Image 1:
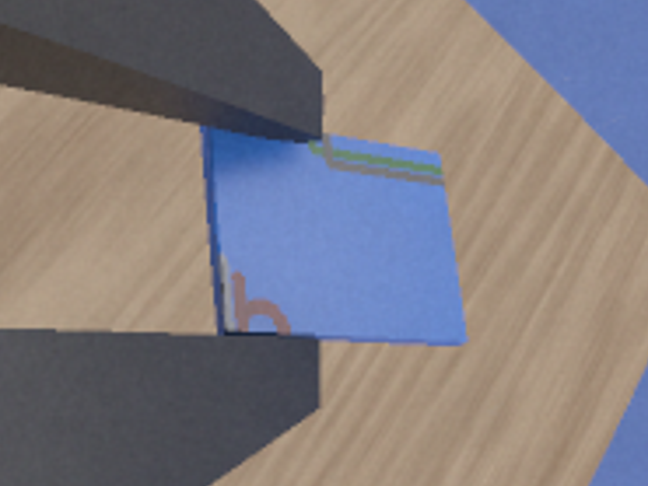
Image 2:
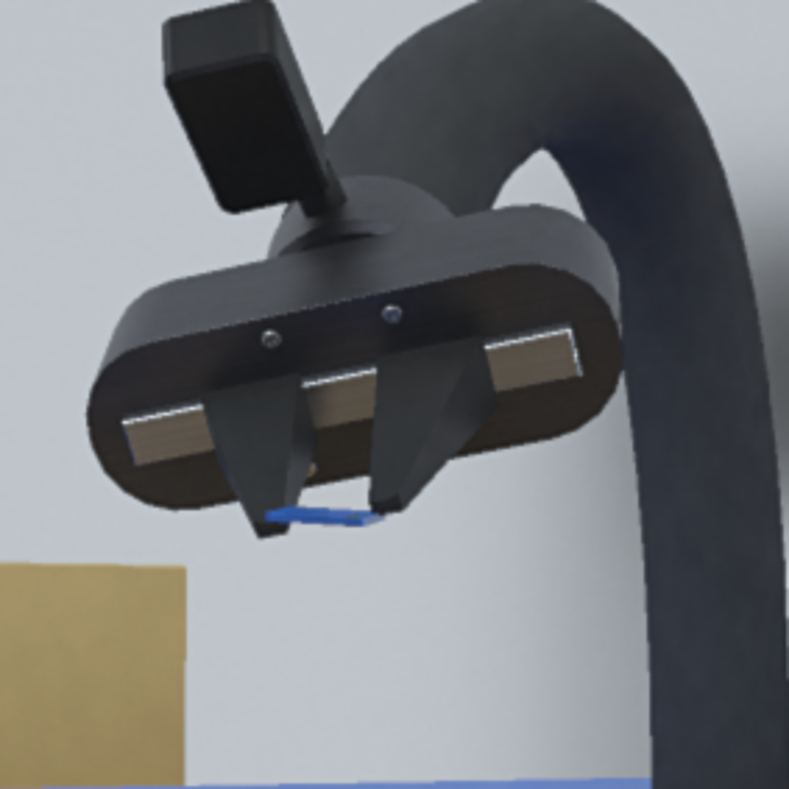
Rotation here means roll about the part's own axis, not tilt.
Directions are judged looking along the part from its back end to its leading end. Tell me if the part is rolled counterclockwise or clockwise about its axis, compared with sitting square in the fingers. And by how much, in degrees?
14.4° counterclockwise
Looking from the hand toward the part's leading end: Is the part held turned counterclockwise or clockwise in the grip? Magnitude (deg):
14.4° counterclockwise
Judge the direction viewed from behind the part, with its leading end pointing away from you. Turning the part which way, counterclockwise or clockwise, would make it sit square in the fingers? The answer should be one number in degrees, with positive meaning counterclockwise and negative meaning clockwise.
-14.4
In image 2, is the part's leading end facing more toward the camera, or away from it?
toward
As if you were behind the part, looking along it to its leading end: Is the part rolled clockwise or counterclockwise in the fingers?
counterclockwise
